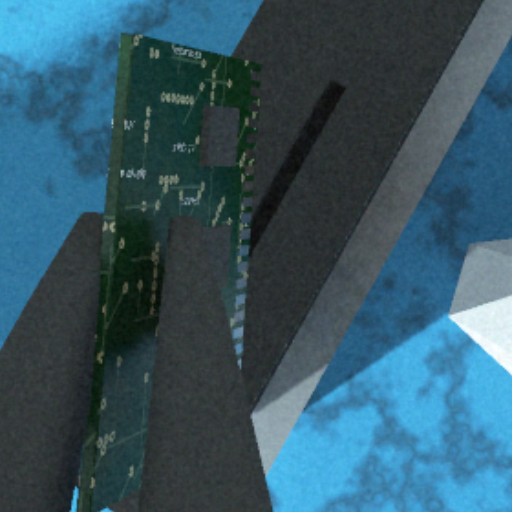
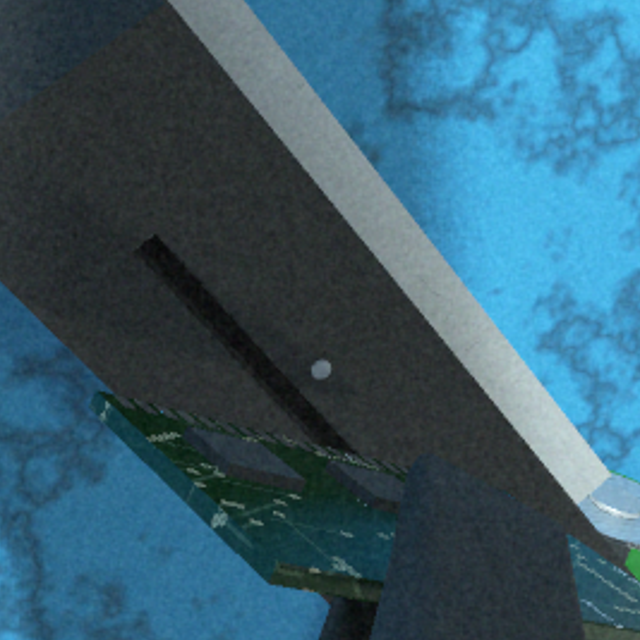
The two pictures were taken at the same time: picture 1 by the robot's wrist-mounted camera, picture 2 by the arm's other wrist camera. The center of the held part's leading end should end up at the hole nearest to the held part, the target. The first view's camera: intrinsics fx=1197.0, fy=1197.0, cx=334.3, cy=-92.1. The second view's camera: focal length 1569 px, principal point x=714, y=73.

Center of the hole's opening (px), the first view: x=253, y=231
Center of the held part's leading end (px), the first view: x=244, y=241
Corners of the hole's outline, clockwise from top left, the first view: x=330, y=79, x=345, y=88, x=174, y=387, x=159, y=378
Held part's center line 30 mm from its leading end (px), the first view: x=146, y=258
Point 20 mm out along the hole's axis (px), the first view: x=230, y=248
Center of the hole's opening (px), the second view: x=286, y=396
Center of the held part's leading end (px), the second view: x=315, y=452
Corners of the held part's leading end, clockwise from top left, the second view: x=99, y=390, x=500, y=489, x=494, y=504, x=91, y=407
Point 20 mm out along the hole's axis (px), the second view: x=348, y=500
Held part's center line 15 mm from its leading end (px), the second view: x=386, y=507
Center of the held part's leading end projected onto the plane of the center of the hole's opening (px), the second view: x=283, y=398
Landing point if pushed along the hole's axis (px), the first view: x=256, y=232
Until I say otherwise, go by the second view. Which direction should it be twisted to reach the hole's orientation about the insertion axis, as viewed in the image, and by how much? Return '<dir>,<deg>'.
clockwise,27.1
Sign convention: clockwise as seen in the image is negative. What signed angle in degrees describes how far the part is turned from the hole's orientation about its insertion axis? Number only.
27.1
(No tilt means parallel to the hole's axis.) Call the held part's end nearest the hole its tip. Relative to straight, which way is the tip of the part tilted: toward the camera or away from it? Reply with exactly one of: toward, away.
away
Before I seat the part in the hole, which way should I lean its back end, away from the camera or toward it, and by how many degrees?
Away from the camera, by 5.2 degrees.
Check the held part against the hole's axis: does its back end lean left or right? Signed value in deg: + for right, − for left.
+10.7
